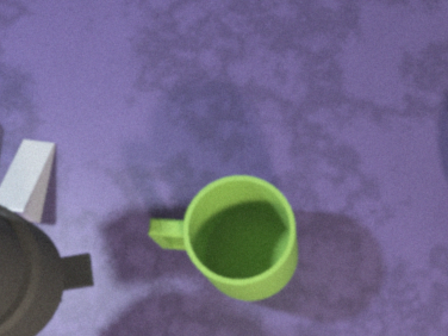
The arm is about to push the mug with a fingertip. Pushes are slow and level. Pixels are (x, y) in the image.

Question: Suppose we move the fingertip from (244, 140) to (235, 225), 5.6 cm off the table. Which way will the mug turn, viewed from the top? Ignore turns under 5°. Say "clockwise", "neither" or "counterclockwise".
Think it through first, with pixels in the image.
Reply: In the image, it goes mostly down.
The center of mass is at (238, 243). Projected to the push's height, it's at (234, 236).
The push's line passes through the center of mass.
Pushing down, through the center of mass, slides it with almost no turn.
Answer: neither
